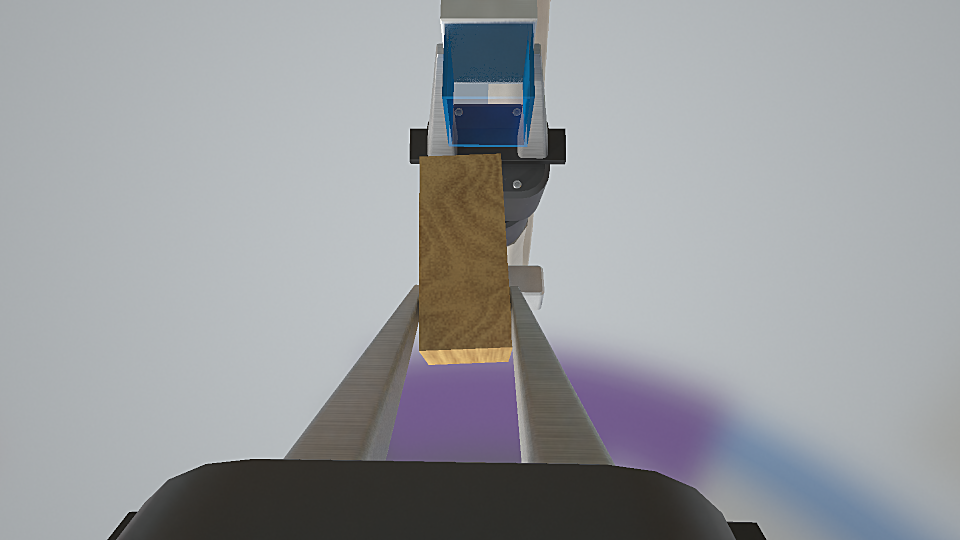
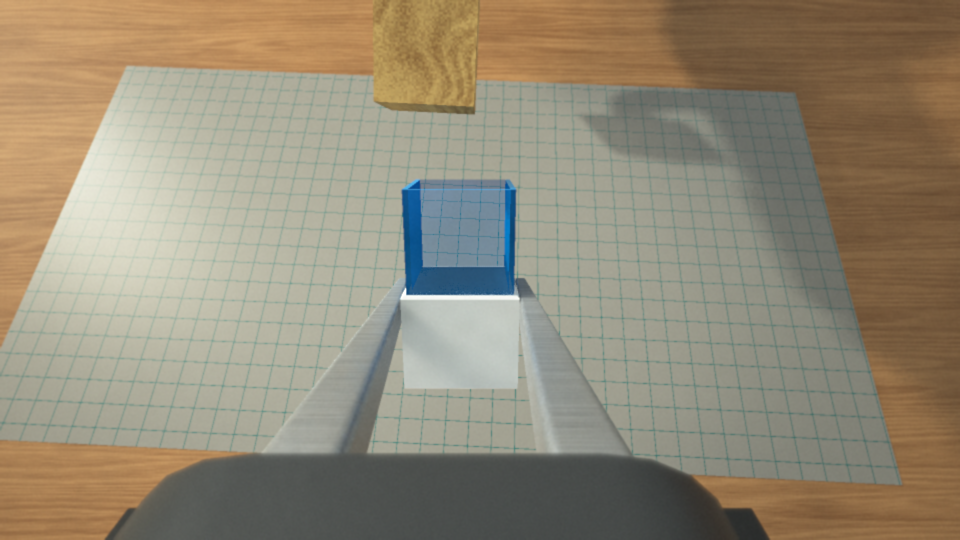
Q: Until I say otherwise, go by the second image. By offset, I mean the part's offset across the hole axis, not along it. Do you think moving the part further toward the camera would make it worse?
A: No
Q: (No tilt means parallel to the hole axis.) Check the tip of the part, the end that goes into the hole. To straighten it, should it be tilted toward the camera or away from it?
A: Away from it
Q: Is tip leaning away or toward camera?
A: toward
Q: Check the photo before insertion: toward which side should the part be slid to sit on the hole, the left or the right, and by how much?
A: The right, 9.1 mm
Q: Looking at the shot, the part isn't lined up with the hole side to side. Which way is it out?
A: Left
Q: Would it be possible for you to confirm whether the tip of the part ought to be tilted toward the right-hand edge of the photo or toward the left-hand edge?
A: It ought to be tilted toward the right-hand edge.
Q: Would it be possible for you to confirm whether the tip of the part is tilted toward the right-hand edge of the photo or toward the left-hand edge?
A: It is tilted toward the left-hand edge.
